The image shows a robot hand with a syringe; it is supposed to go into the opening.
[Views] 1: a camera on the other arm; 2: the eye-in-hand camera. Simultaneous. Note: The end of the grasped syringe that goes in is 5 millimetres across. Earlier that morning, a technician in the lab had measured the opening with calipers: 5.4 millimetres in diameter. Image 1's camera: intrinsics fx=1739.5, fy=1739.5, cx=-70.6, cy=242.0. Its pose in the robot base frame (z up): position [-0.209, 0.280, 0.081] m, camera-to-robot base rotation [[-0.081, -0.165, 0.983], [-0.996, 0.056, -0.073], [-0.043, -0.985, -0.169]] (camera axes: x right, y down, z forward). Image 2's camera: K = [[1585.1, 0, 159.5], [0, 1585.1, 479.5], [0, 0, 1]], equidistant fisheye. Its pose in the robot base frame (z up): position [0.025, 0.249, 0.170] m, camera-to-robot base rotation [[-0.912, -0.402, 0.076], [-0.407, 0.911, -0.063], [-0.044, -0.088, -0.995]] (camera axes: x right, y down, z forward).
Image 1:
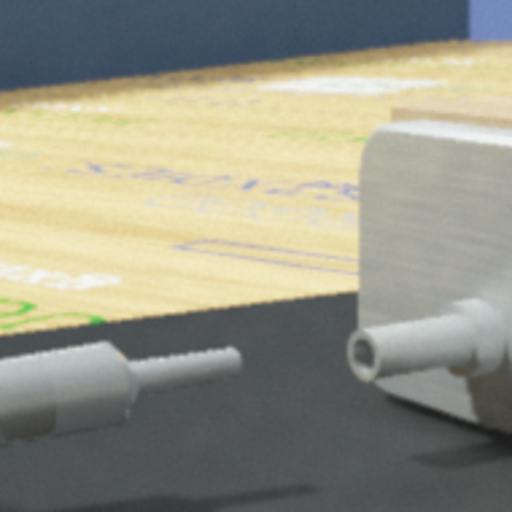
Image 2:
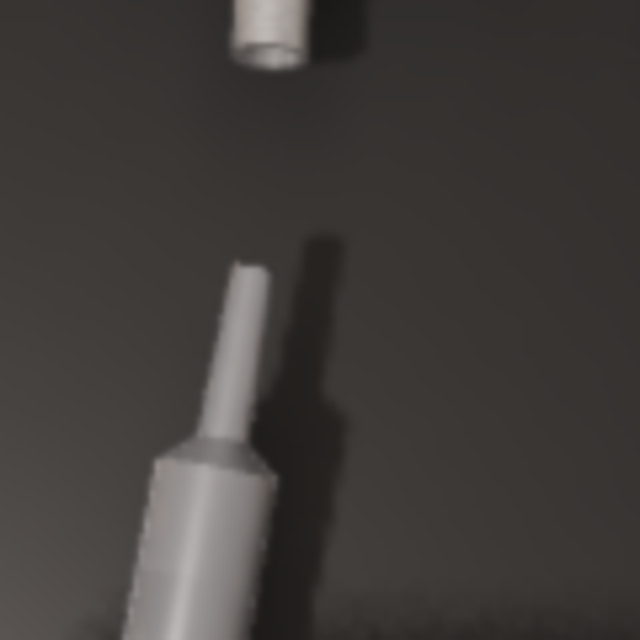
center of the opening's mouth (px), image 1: (363,355)
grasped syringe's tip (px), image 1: (235,362)
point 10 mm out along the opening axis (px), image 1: (309,364)
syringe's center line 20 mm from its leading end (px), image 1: (110,384)
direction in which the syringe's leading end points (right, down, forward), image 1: [0.95, -0.14, 0.29]
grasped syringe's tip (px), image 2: (253,270)
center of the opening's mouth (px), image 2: (269,56)
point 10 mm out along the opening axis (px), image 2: (262,148)
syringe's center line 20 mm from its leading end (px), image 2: (217,471)
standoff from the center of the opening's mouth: 23.2 mm
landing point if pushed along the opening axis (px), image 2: (270,49)
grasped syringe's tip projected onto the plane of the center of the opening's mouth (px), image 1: (363,341)

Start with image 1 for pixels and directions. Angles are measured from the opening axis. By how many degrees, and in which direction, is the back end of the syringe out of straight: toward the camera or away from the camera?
6°, away from the camera

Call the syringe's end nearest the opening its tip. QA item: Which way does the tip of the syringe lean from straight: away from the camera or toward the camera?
The tip leans 6° toward the camera.

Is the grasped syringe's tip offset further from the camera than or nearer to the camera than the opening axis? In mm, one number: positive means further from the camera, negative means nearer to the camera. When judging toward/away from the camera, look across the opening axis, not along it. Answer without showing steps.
-0.7

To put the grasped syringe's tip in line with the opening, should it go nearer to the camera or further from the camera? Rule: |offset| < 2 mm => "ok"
ok

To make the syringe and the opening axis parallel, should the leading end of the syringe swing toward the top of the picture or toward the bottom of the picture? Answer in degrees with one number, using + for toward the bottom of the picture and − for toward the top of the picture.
+1
